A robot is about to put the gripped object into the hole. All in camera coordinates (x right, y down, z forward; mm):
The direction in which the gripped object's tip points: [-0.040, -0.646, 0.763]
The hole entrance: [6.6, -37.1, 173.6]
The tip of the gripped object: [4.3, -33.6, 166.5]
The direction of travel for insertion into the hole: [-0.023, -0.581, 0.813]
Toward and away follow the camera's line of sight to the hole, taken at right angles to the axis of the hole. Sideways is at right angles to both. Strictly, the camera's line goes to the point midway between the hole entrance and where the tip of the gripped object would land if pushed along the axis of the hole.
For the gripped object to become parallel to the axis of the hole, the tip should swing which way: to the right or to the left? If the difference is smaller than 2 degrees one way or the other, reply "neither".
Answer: neither

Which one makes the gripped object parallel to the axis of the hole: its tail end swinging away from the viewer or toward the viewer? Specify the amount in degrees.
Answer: Toward, 5 degrees

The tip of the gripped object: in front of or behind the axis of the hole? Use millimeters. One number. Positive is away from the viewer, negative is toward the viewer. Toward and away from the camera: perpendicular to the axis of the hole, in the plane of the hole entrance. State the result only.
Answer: -2

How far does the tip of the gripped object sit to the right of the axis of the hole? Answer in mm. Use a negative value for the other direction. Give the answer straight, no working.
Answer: -2
